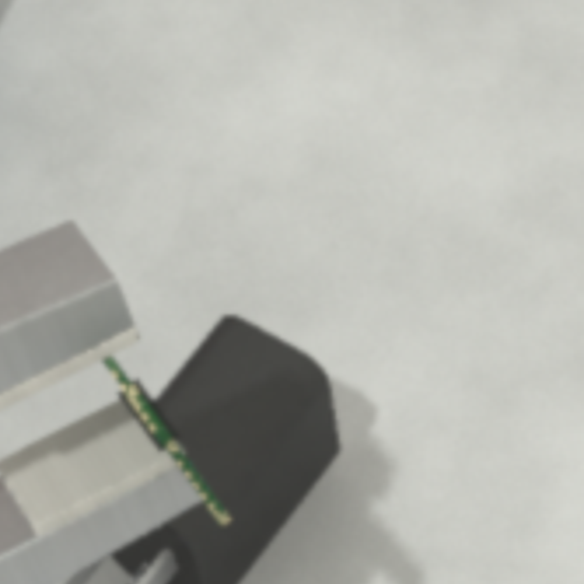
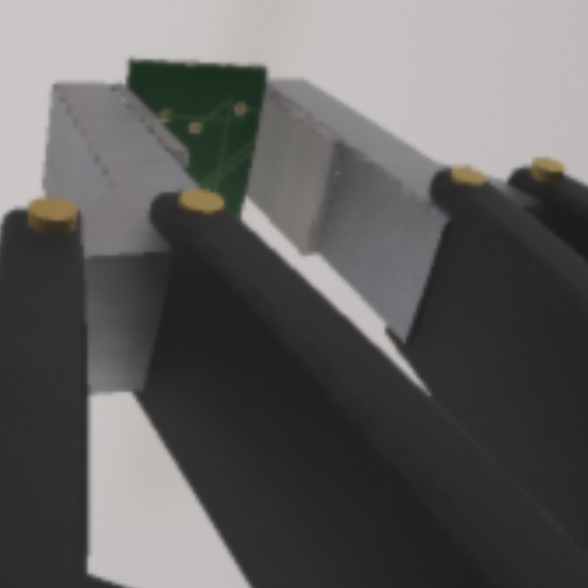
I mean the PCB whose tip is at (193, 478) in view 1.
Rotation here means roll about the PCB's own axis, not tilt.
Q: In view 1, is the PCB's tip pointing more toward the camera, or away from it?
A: Toward
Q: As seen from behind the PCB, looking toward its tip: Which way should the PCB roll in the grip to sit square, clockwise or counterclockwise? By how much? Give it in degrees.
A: Counterclockwise, 12°
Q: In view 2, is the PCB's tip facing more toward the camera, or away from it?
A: Away
